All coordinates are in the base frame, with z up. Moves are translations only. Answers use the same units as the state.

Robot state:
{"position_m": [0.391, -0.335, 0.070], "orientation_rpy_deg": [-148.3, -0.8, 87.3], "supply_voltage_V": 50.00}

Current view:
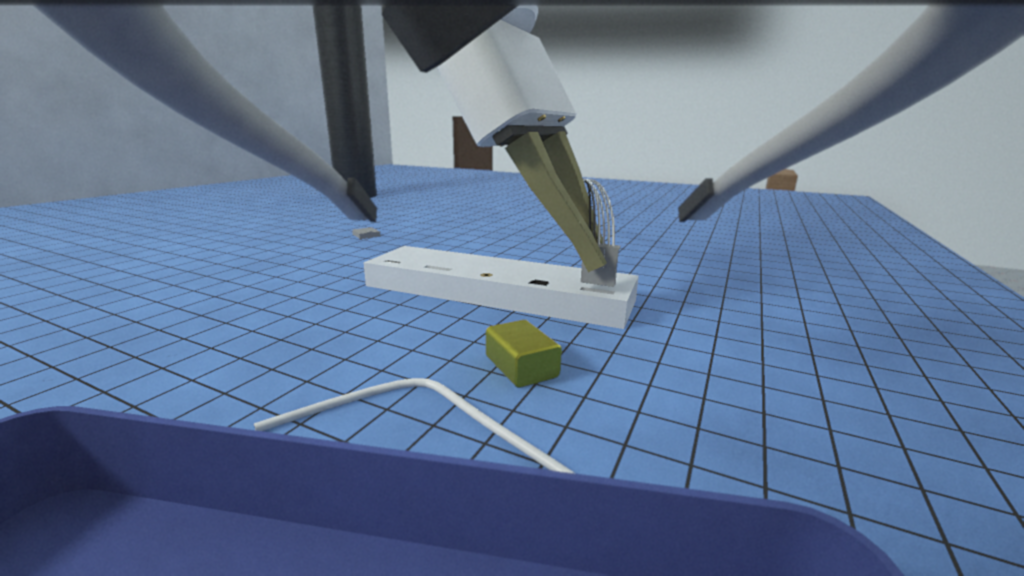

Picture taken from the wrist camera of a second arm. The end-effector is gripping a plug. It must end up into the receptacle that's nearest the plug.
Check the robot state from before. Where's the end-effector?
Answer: [0.391, -0.335, 0.070]
